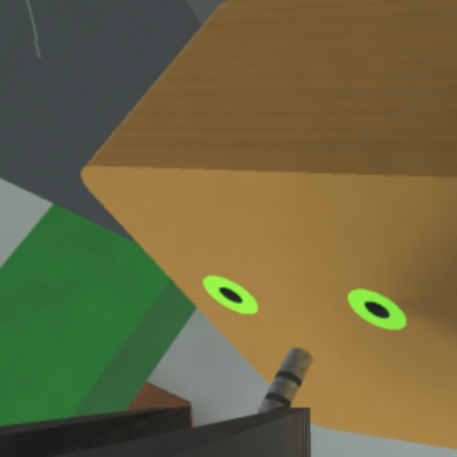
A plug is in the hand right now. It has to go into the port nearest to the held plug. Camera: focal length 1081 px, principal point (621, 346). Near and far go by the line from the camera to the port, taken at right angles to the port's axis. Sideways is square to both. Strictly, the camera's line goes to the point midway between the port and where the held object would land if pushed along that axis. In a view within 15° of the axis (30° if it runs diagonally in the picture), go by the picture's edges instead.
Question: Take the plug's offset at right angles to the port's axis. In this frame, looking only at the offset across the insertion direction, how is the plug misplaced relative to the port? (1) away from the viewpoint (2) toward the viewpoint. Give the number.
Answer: 2
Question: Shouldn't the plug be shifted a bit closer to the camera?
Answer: No
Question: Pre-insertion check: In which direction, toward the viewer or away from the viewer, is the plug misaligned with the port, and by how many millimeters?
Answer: Toward the viewer, 1.9 mm
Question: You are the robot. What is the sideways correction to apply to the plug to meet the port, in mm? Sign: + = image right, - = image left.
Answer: +5.8 mm
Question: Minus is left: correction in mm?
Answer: 5.8 mm
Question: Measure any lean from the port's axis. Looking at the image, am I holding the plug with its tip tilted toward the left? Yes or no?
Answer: Yes
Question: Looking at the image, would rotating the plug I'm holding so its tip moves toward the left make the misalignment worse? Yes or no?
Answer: Yes
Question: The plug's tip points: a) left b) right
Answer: a
